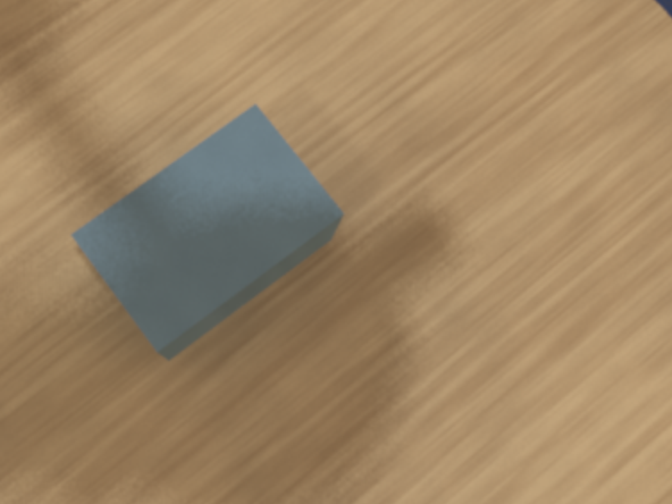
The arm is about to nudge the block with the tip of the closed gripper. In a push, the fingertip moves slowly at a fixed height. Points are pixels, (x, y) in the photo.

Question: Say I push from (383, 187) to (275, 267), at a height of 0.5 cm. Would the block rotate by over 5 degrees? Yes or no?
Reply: Yes
